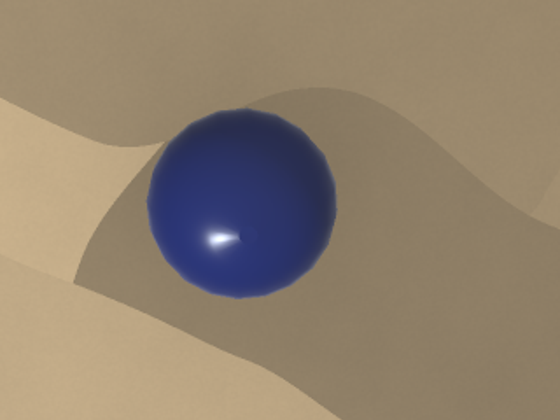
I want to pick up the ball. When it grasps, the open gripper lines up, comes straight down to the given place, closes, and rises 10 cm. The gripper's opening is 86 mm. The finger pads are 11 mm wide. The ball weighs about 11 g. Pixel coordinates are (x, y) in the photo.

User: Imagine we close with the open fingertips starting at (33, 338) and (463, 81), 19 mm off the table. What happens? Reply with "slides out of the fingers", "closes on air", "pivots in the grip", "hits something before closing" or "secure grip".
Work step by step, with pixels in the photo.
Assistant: Way in: clear.
The fingers overlap it by 14 mm from their tips.
Width at the pads: 31 mm
Once gripped, the pads press on it about 10° from head-on.
Weight: about 11 g
Center of mass: (241, 203), 1 mm horizontally from the middle of where it's gripped
The pads can hold that.
Answer: secure grip
